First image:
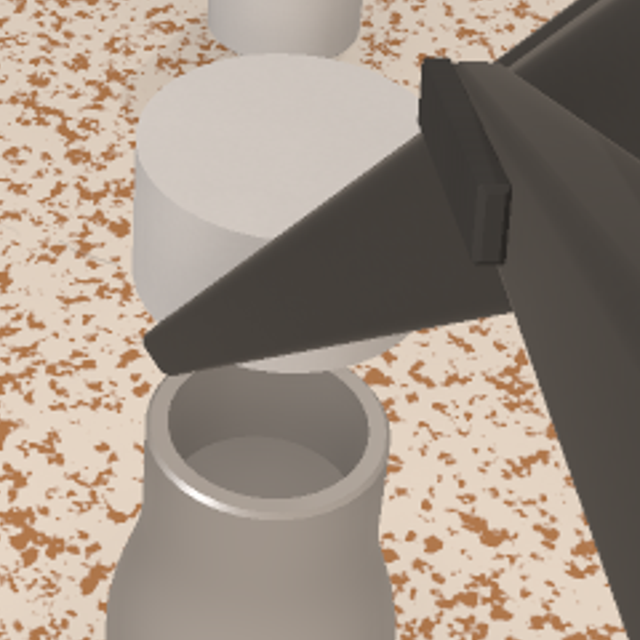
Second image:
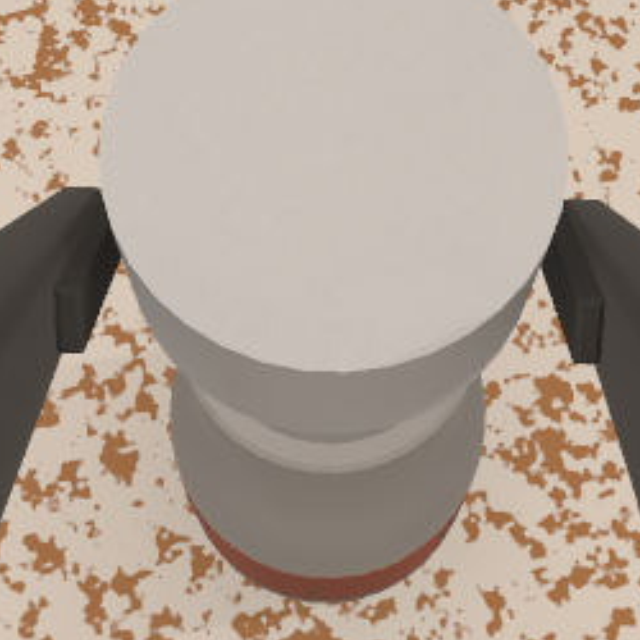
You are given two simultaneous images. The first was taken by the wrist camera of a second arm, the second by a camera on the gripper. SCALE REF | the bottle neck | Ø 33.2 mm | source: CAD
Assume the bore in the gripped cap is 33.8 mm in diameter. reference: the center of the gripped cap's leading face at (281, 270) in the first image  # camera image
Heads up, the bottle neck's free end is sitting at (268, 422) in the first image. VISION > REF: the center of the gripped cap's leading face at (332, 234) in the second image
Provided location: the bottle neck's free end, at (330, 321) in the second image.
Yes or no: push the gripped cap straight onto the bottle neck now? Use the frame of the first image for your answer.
Yes. It's lined up and straight, so slide it straight on.
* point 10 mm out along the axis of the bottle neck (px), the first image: (273, 368)
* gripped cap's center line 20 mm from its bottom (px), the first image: (292, 142)
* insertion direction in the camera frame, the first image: [-0.04, 0.83, 0.55]
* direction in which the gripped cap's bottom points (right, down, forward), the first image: [-0.04, 0.83, 0.55]
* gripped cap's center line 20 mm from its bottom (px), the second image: (334, 146)
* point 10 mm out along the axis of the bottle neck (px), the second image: (331, 292)
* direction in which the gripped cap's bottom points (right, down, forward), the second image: [-0.03, 0.39, 0.92]
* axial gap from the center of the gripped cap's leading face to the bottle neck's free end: 2.68 cm
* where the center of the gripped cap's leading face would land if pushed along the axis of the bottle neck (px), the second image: (330, 321)
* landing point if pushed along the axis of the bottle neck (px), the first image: (268, 422)
